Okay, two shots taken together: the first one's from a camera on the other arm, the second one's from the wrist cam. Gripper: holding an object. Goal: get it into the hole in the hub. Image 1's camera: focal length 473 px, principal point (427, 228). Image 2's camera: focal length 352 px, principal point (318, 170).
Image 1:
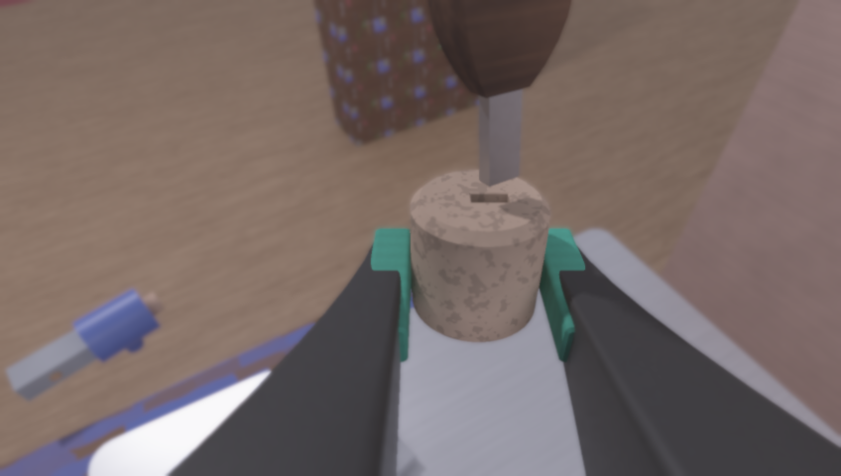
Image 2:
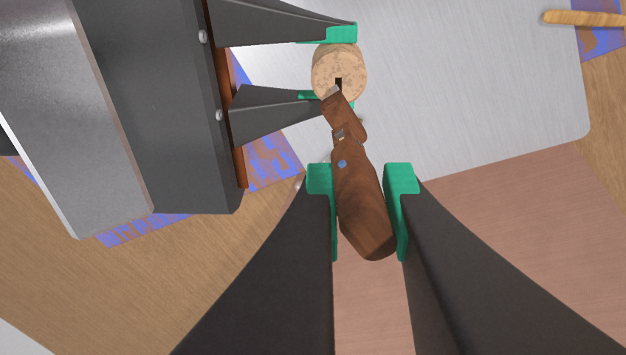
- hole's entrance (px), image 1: (490, 197)
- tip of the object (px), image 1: (499, 179)
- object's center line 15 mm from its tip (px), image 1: (500, 82)
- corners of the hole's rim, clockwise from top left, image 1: (470, 193), (507, 193), (510, 202), (471, 202)
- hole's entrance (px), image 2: (338, 85)
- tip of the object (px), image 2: (337, 91)
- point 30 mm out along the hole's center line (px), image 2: (341, 120)
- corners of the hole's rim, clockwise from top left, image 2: (335, 77), (342, 77), (341, 92), (335, 92)
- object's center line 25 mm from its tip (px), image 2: (343, 117)
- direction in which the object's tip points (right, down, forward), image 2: [-0.03, -0.54, 0.84]
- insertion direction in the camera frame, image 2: [0.01, -0.60, 0.80]
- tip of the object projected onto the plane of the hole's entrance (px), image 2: (337, 87)
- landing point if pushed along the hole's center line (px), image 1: (497, 199)
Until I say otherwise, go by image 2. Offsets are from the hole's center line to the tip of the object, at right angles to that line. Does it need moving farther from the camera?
No.
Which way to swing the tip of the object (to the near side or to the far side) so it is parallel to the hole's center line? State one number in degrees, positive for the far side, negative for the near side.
-4
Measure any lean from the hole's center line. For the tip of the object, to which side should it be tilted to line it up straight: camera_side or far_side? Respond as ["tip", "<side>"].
["tip", "camera_side"]
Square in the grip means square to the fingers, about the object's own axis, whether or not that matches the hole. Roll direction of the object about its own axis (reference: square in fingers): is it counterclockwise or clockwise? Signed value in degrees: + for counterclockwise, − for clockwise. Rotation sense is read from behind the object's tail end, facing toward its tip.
32
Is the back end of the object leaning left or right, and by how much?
Right, 3°
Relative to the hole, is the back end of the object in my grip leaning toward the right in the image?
Yes
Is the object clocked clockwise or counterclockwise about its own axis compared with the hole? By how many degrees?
counterclockwise, 31°
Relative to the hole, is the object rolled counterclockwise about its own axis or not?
yes
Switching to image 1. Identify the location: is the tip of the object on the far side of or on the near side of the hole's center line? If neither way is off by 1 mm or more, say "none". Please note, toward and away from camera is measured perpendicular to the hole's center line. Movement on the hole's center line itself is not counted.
none
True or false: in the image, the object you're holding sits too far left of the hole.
False
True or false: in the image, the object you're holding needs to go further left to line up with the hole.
True
